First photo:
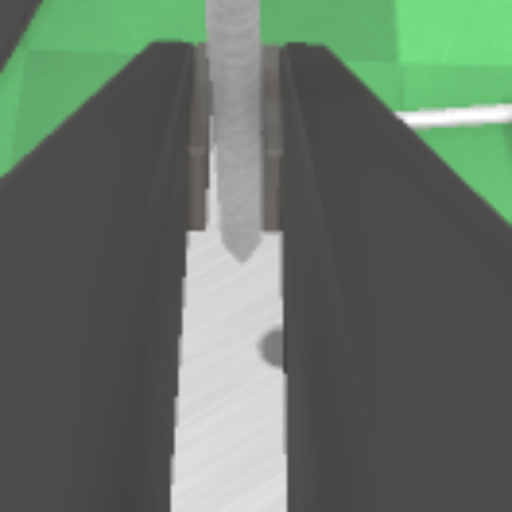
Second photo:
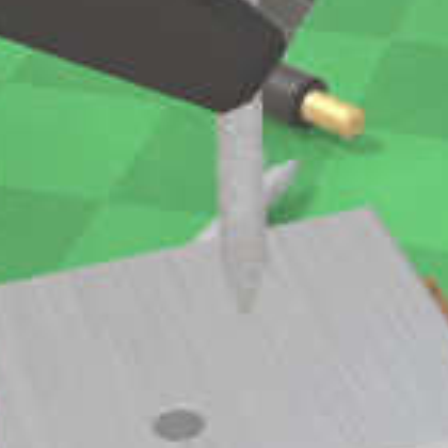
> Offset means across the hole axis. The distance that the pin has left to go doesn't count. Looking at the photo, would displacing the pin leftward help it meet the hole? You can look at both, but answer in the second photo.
Yes
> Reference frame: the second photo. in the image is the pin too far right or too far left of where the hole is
too far right
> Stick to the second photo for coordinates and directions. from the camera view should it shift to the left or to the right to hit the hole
to the left
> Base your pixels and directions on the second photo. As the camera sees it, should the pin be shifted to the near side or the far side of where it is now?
the near side
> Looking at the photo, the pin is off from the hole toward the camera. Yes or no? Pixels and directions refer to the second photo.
No
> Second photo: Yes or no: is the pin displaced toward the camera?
No
